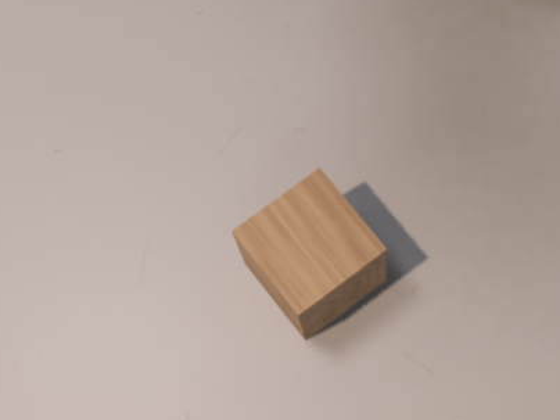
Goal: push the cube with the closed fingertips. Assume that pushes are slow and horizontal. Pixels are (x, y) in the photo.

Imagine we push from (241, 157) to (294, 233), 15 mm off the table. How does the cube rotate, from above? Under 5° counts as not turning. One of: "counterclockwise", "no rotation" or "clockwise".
no rotation
